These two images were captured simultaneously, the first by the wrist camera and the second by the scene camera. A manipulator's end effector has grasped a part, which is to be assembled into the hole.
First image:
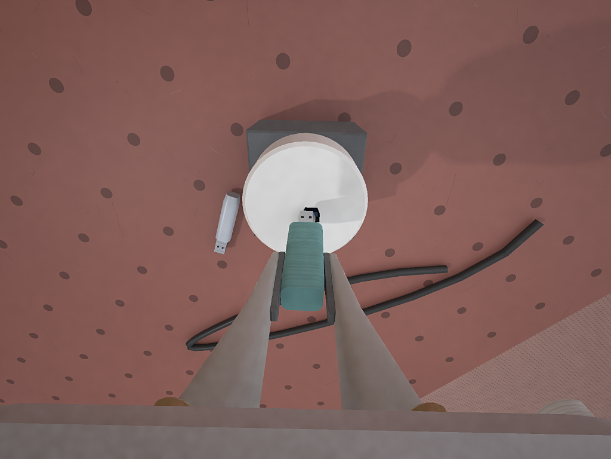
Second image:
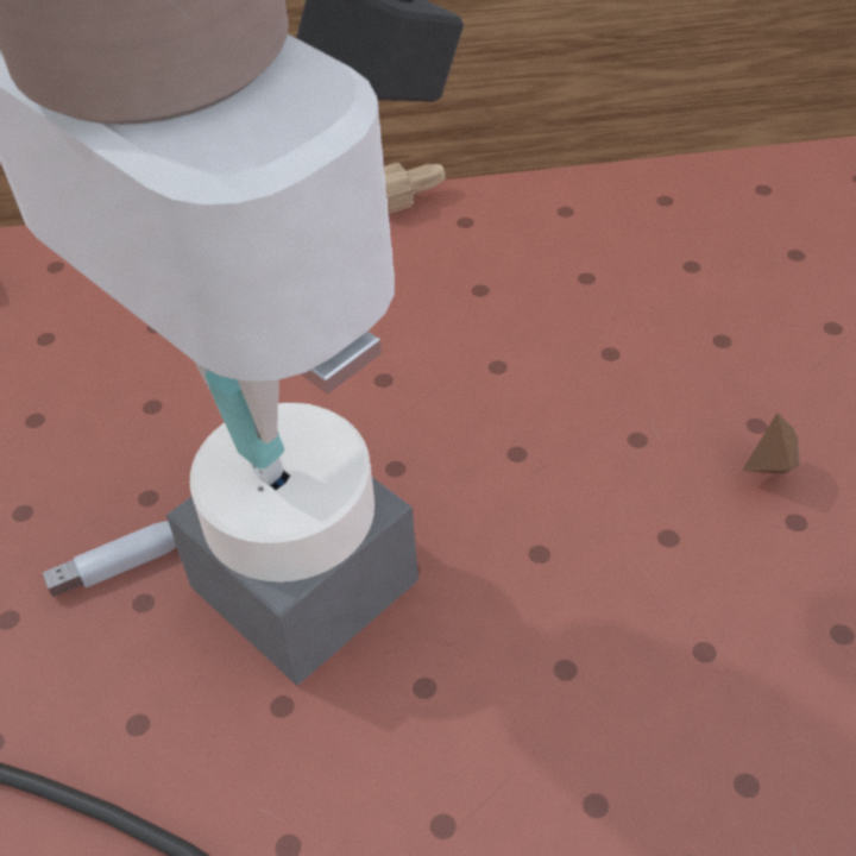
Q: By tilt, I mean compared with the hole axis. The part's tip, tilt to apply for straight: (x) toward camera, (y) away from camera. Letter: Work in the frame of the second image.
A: x
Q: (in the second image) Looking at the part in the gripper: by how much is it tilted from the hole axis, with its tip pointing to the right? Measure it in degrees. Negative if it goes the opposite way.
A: 6
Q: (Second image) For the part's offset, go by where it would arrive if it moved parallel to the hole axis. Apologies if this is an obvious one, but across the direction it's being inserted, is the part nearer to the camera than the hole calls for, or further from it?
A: further
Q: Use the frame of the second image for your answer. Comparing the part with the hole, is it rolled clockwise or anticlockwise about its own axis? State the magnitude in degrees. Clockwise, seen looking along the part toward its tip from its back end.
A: 0 deg
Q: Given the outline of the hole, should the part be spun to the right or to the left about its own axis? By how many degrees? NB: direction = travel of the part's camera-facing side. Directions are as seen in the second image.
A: 0 deg
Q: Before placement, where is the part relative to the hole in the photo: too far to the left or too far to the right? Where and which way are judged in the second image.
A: It's too far to the left.
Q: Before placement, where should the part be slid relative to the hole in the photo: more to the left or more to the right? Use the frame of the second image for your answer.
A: It should be slid more to the right.
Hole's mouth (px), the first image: (311,215)
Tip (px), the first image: (306,217)
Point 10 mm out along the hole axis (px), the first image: (311,224)
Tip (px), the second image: (270,472)
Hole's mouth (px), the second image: (276,477)
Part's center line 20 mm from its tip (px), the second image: (254,435)
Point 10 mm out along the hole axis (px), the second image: (272,457)
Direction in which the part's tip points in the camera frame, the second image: [0.13, 0.60, 0.79]
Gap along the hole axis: 1.5 mm
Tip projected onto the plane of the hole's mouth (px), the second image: (271,475)
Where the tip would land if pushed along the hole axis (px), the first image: (306,215)
